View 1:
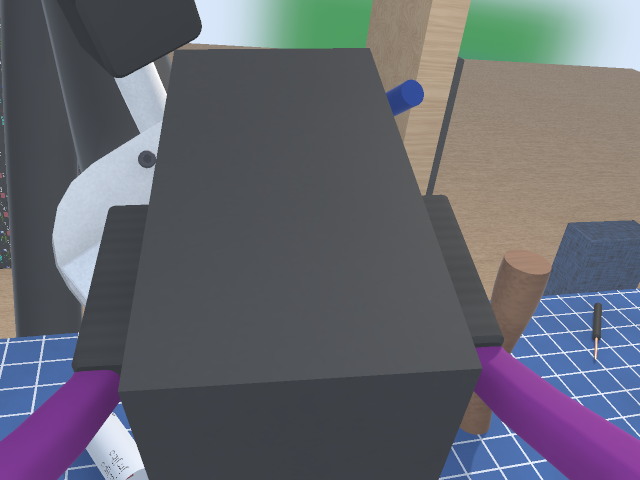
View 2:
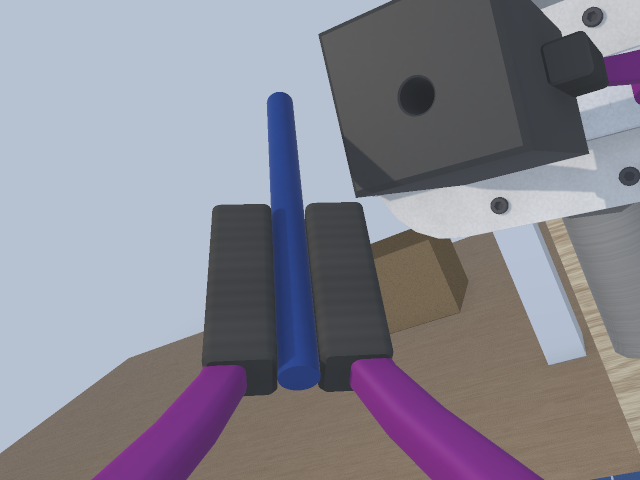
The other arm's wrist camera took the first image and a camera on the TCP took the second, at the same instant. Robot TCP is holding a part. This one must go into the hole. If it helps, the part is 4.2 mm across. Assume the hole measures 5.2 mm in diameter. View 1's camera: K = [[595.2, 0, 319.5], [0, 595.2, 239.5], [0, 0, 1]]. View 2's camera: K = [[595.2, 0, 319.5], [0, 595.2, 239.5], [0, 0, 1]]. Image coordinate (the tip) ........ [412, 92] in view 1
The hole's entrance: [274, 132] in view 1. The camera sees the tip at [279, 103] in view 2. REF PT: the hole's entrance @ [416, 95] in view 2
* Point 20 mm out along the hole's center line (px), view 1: [269, 71]
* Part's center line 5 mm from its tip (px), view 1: [395, 101]
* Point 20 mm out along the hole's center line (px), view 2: [348, 79]
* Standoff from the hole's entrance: 1.7 mm
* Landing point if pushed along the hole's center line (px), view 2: [285, 104]
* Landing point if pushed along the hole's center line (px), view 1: [415, 98]

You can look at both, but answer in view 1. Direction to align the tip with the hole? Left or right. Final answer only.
Left

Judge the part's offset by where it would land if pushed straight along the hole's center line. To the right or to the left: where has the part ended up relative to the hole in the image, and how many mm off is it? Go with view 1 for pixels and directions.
To the right, 22.4 mm

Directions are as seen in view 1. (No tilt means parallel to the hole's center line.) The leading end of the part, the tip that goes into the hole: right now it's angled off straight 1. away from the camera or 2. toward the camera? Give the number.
2

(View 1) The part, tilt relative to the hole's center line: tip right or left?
Right

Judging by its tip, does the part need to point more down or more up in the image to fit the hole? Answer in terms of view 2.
down

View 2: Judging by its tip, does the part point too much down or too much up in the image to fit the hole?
up

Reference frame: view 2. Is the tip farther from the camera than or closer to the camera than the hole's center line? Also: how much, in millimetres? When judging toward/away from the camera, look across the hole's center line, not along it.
Farther, 21.9 mm
